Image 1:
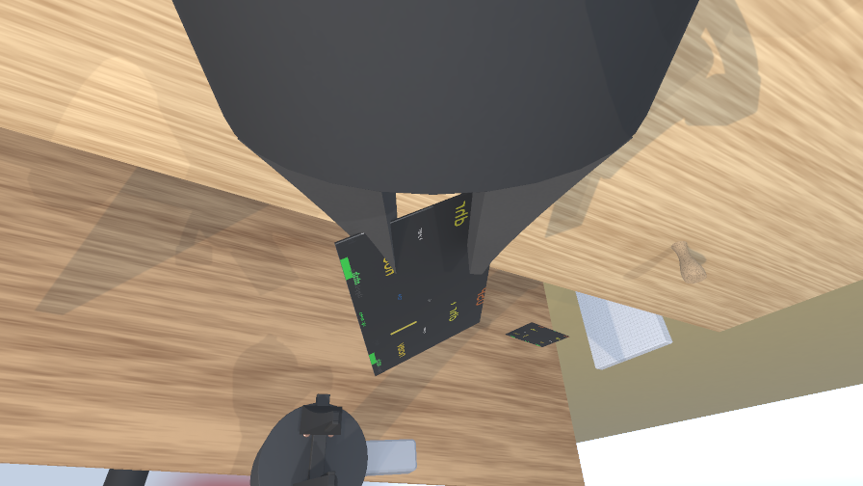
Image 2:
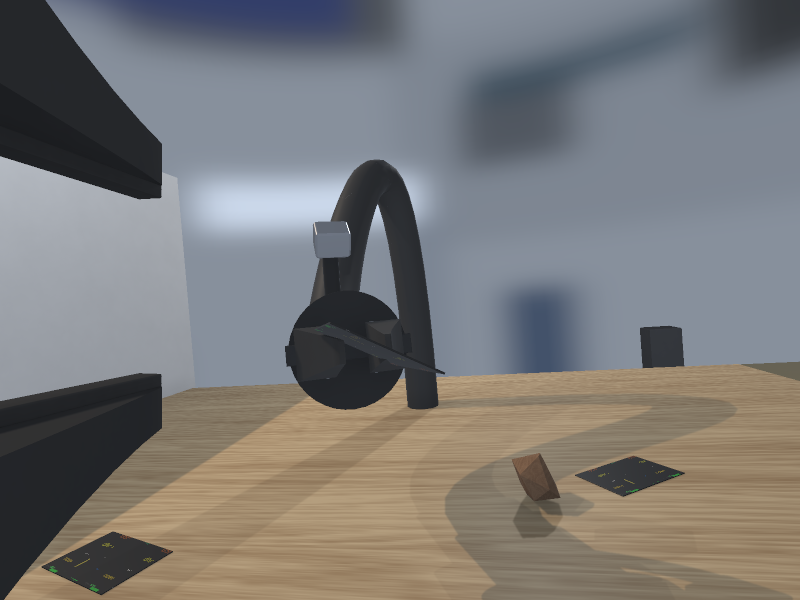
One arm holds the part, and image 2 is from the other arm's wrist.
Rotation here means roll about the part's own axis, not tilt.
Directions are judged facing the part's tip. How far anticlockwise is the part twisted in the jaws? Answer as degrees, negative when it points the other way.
-29
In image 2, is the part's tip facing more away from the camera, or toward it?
toward
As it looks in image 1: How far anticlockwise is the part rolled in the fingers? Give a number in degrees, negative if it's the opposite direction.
+29
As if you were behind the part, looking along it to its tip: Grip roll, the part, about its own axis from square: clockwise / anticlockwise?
anticlockwise
